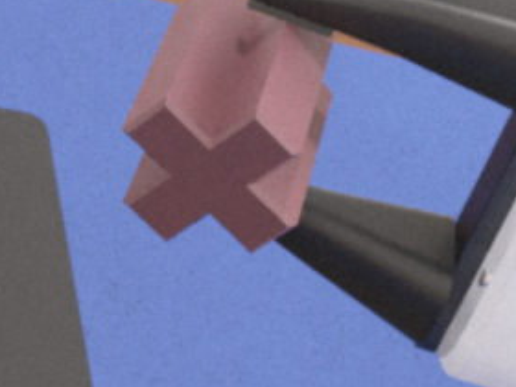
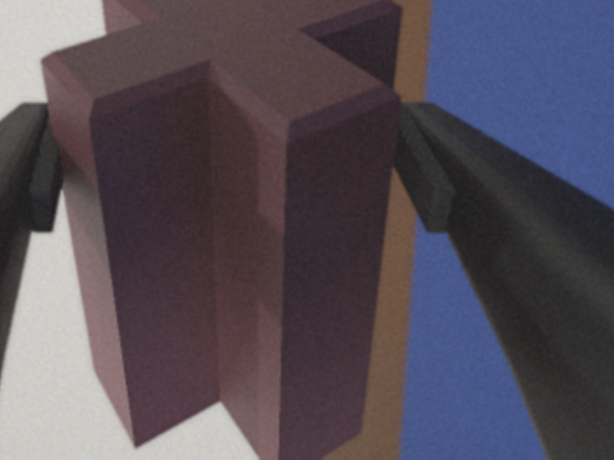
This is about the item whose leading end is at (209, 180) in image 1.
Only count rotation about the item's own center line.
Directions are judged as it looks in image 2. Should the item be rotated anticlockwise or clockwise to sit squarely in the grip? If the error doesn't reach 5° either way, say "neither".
Clockwise
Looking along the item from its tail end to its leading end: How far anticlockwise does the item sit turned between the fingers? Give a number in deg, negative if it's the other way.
+28.3
